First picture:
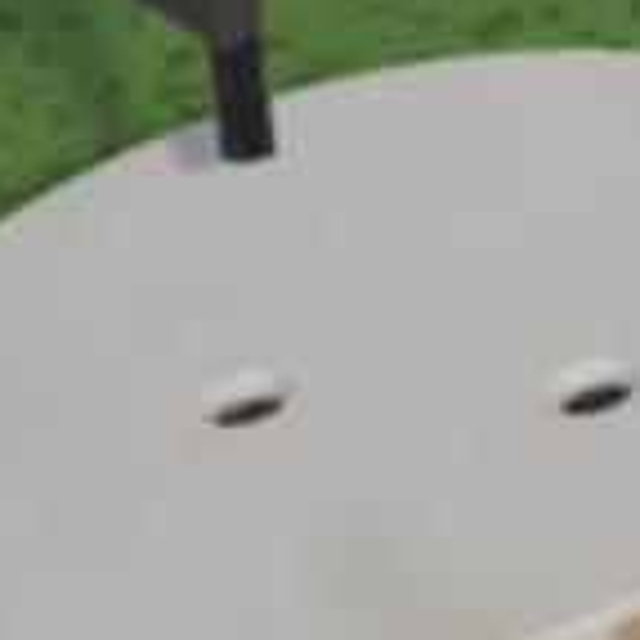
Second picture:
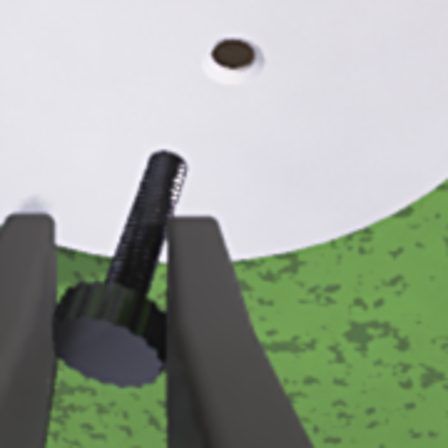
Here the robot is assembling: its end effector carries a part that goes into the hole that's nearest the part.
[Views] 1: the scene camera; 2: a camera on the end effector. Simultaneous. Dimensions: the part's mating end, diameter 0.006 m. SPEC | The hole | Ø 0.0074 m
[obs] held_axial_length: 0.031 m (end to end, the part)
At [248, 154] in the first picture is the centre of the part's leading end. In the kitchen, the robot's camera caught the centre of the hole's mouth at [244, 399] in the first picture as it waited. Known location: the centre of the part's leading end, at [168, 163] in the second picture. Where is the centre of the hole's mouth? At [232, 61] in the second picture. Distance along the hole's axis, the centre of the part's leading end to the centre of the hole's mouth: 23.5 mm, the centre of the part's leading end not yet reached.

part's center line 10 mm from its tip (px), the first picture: [235, 58]
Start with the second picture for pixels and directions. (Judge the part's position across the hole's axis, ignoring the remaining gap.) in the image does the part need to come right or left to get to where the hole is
right
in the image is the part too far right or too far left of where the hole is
too far left
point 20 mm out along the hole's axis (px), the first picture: [194, 229]
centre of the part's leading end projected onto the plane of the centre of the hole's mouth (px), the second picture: [177, 57]
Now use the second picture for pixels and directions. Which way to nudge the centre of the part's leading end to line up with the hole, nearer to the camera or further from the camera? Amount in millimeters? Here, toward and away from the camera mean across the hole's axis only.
further, 0.4 mm
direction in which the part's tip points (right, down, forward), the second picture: [0.28, -0.63, 0.73]
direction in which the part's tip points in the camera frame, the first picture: [0.09, 0.88, 0.47]
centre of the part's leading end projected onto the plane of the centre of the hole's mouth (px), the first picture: [305, 353]
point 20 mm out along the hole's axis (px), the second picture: [232, 150]
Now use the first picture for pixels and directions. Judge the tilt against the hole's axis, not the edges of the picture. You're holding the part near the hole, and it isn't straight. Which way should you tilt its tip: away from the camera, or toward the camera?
away
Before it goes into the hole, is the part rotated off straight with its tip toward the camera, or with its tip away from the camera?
It's rotated with its tip toward the camera.
